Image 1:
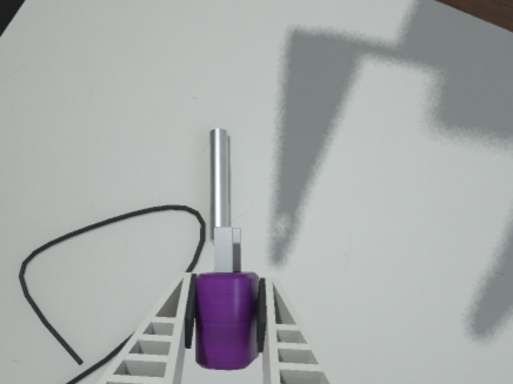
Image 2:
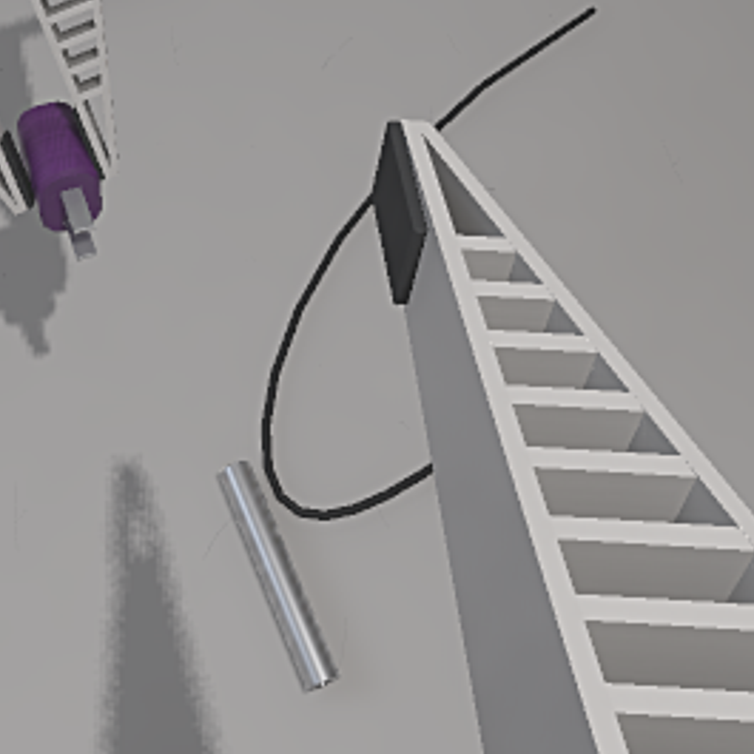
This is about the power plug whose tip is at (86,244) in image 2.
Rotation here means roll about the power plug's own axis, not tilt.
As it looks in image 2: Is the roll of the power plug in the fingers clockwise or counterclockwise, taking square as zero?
Clockwise

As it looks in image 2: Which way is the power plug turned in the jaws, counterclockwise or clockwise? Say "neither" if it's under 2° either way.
Clockwise

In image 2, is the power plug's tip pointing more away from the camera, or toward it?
Toward
